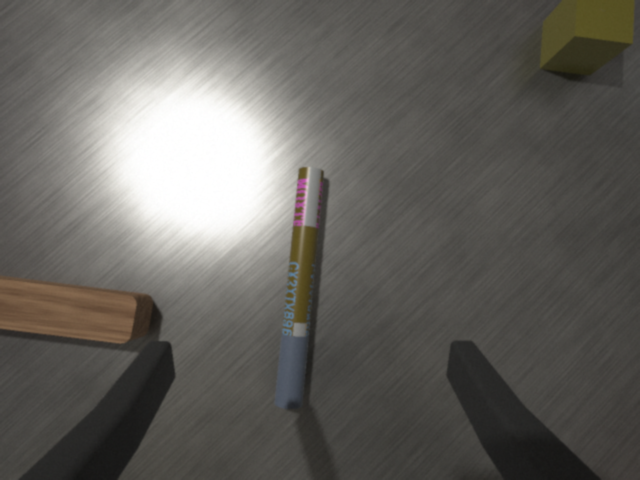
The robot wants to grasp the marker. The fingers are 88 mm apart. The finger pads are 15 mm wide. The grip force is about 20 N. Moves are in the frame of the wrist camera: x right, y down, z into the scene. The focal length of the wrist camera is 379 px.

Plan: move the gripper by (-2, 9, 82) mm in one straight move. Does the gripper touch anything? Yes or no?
No
